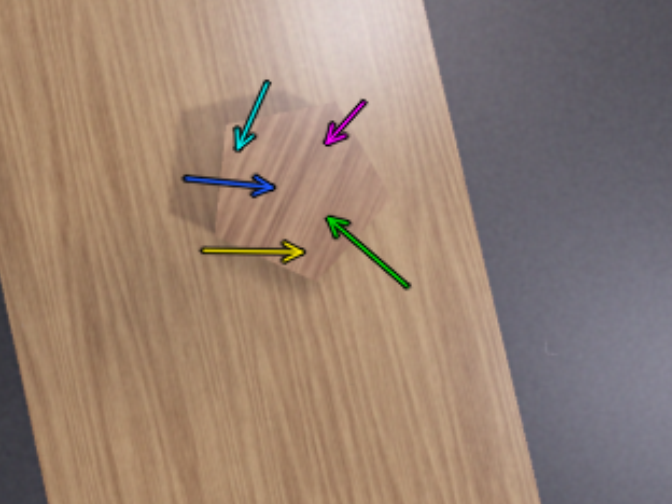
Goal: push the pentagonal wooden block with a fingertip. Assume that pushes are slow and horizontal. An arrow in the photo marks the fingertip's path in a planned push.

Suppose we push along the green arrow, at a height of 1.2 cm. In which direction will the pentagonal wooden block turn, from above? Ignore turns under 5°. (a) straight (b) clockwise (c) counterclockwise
a
